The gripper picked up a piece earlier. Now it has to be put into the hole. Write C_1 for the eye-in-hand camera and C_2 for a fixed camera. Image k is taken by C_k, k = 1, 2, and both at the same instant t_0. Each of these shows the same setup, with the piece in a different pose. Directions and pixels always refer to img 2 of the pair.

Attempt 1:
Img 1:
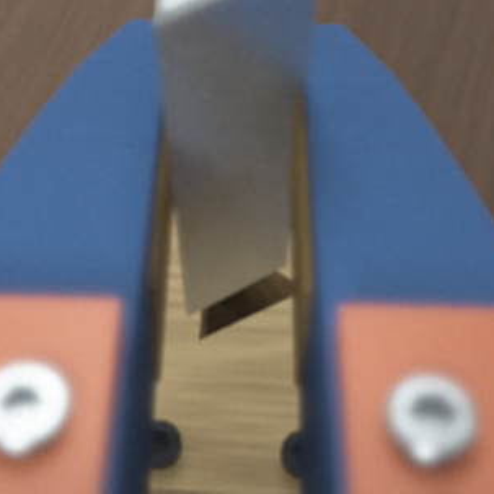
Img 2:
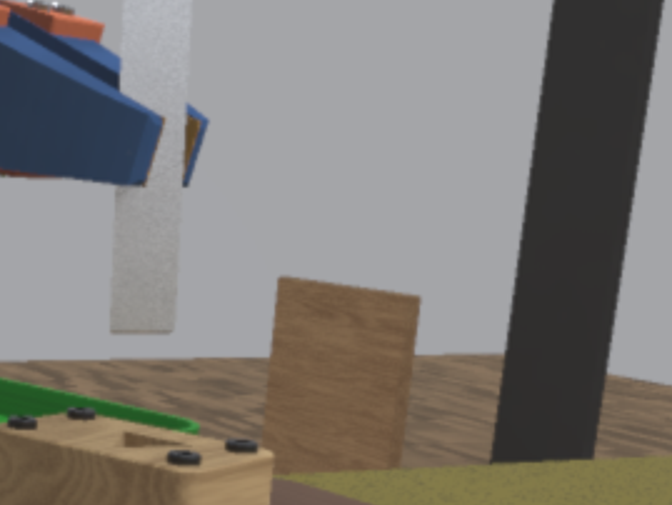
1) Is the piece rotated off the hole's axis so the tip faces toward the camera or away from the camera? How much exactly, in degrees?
2 degrees toward

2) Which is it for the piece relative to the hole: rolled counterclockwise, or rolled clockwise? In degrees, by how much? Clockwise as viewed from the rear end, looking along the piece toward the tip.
2 degrees counterclockwise

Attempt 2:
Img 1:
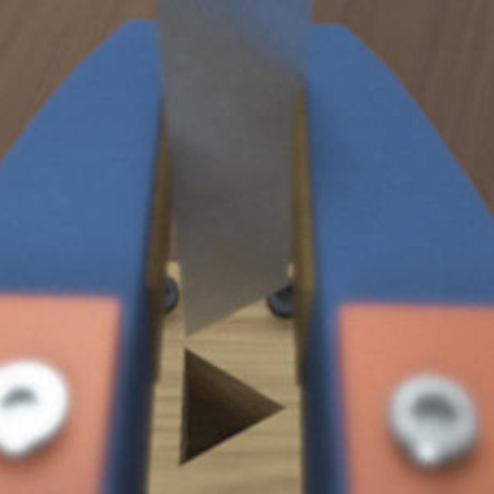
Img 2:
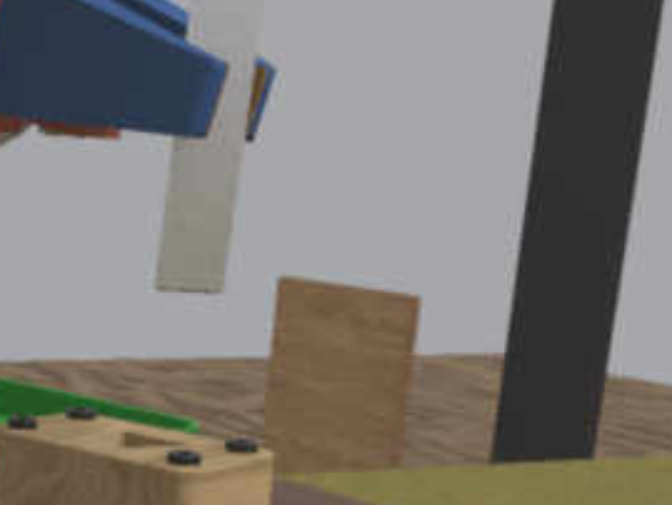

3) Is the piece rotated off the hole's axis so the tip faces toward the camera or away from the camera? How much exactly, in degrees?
1 degree away

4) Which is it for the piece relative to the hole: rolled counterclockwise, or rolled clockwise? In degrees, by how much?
0 degrees
